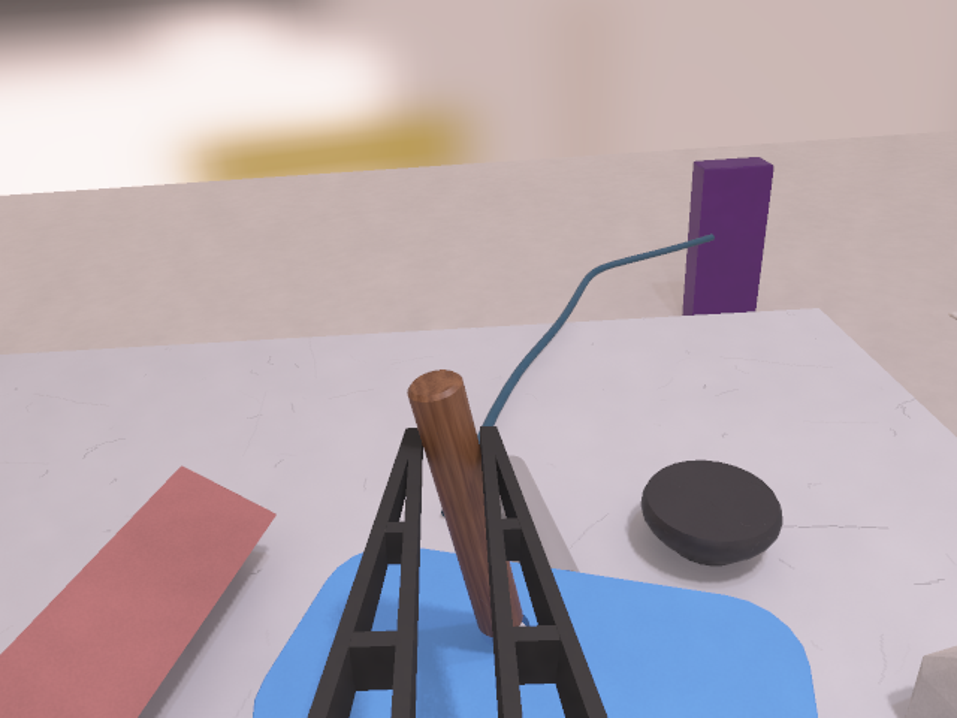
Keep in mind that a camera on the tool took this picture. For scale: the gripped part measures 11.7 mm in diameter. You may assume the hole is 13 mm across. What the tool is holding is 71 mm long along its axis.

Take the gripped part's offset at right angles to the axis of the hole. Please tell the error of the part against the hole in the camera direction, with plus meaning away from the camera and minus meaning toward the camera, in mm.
-2.9 mm
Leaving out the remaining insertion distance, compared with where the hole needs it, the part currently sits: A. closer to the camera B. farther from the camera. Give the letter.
A
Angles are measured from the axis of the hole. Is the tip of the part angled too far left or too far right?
Too far right
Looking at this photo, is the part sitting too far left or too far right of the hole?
It's sitting too far left.
